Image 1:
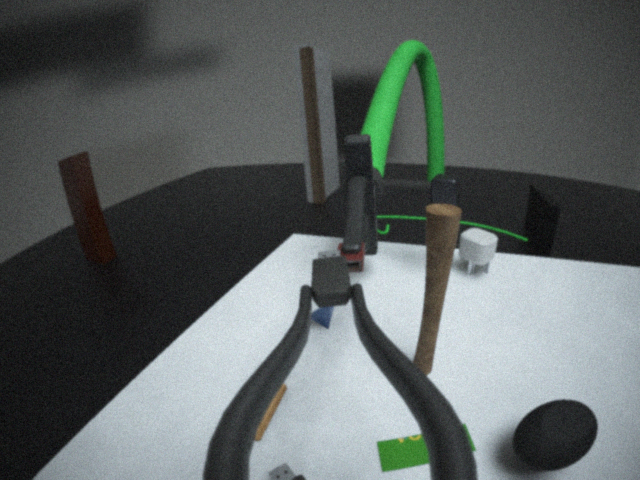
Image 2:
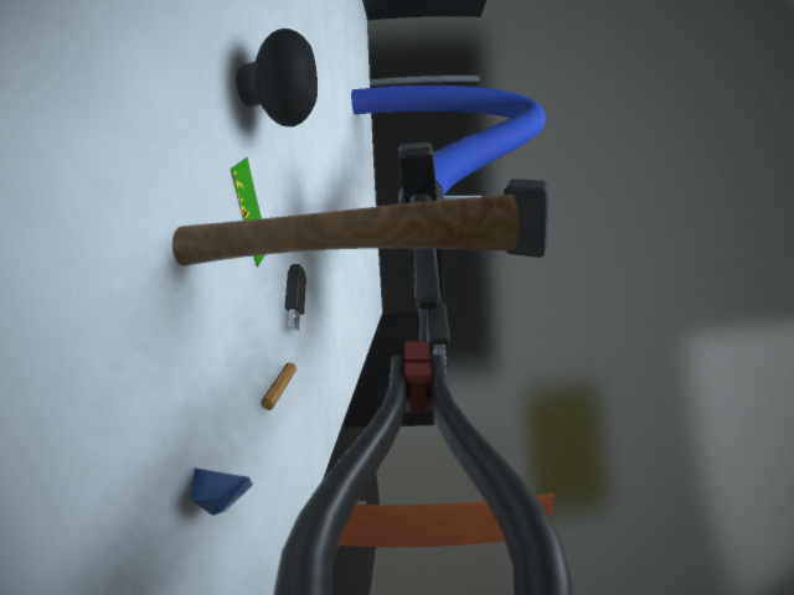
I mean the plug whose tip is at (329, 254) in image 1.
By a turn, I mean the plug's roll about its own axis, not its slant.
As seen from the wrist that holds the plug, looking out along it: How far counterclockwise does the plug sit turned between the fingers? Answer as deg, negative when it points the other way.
5.2
